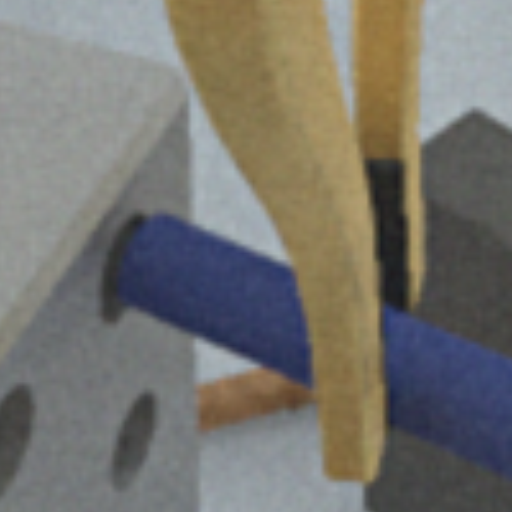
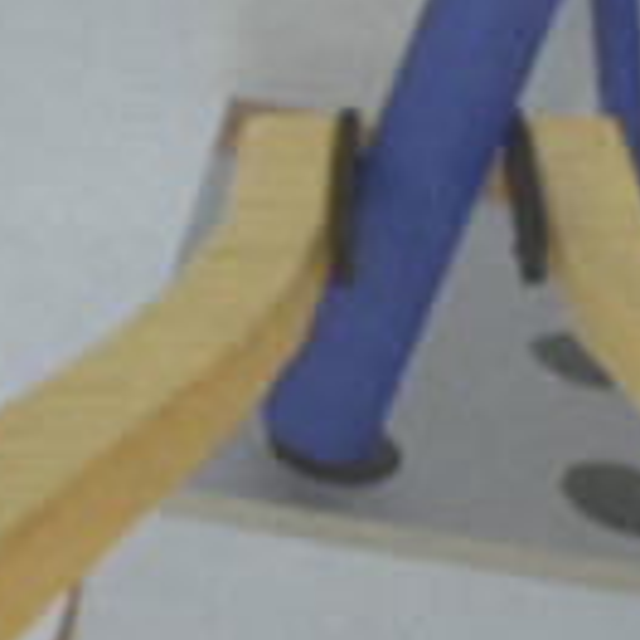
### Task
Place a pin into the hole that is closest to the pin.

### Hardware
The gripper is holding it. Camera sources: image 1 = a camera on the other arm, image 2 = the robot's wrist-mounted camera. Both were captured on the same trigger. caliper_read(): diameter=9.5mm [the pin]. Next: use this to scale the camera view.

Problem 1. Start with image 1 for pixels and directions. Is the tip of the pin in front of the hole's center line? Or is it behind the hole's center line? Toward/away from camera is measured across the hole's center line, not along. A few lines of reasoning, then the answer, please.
Image 1: tip at (146, 259), hole at (124, 268)
Image 2: tip at (316, 427), hole at (334, 446)
Let g be the gap along the axis, d the offset away from image 1's camera, and s the offset downward in image 1
s ≈ -1.4 mm
In image 1 it looks 1.7 mm out along the axis: 0.94 g + 0.34 d = 1.7
In image 2 it looks -1.7 mm across the axis (right is positive): -0.75 d + 0.66 s = -1.7
Solving: g = 1.4 mm, d = 1.0 mm
So: Behind
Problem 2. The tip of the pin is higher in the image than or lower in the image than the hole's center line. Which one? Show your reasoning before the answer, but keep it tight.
Tip at (146, 259), hole at (124, 268)
Gap along the axis ≈ 1.5 mm
Pushed straight in, it lands at (132, 255)
Its miss has a component of 15.1 px toward the top of the picture
Scale that way ≈ 10.75 px/mm
Offset = 15.1 / 10.75 = 1.4 mm
So: Higher
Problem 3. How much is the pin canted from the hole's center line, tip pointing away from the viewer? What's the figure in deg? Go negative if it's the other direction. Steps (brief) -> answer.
If it were straight, the pin would be seen about 71° from end-on
It's seen about 64° from end-on
Its back end leans 71 - 64 = 7° toward the viewer, so its tip points away from the viewer
So: 7
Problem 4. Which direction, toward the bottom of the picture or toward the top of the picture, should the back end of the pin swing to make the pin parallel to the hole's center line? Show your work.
Tip at (146, 259)
30 mm back along its center line: (428, 383)
If it were straight, that would be at (451, 349)
The difference has a component of 38.9 px toward the bottom of the picture
At about 11.38 px/mm, that's 38.9 / 11.38 = 3.4 mm
Its back end leans asin(3.4 / 30) = 7° that way, so its tip points toward the top of the picture
So: Up
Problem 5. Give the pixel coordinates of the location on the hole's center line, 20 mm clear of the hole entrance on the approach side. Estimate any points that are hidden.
(324, 328)
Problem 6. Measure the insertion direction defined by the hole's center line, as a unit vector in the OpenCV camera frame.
[-0.89, -0.30, 0.35]
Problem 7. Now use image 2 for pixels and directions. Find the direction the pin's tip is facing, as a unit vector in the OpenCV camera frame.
[-0.37, 0.91, 0.19]
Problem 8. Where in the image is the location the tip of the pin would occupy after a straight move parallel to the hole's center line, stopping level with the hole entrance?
(313, 444)
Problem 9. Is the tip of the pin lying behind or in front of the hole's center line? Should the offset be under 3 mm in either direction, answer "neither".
neither
